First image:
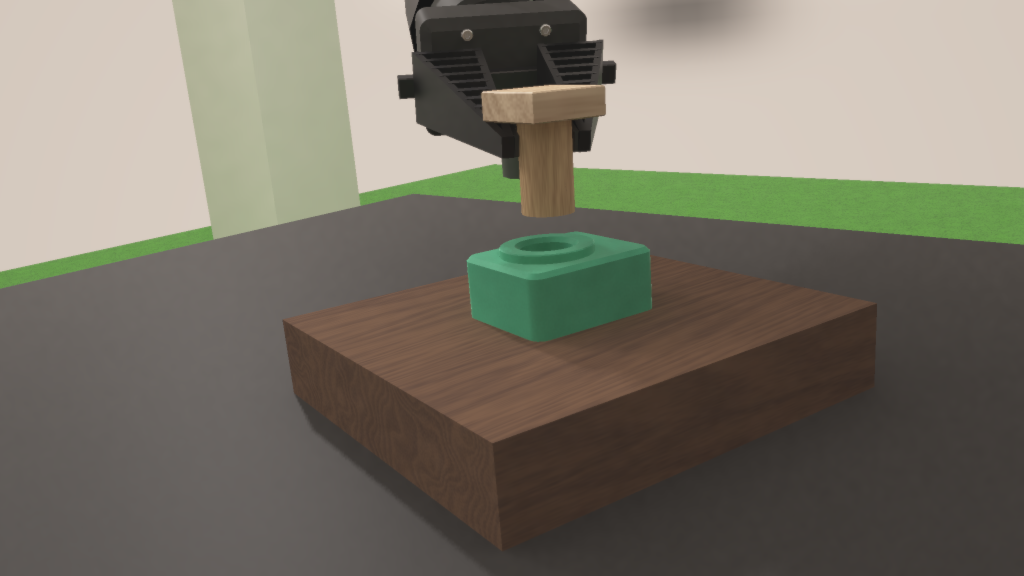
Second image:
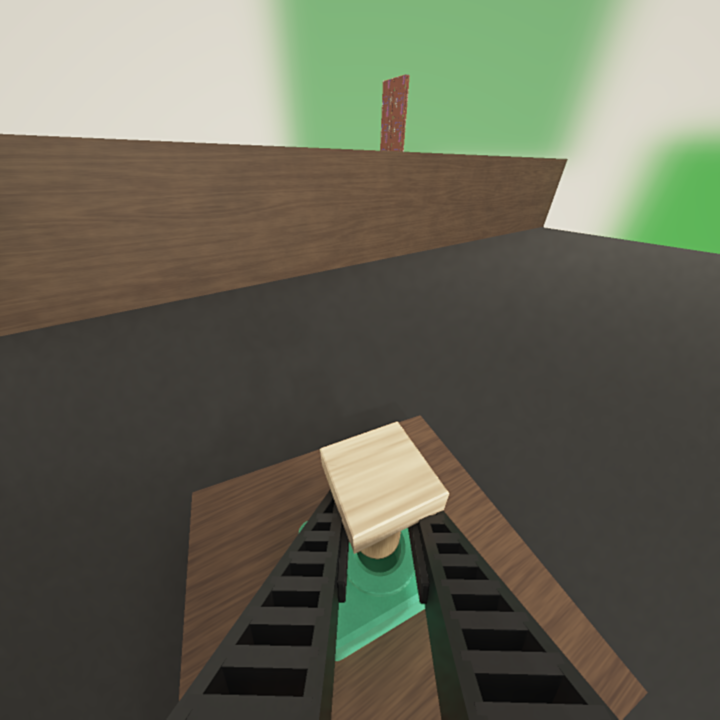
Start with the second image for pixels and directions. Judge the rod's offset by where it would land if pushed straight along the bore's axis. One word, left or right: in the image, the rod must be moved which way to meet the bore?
right

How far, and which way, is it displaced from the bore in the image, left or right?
1.5 mm left
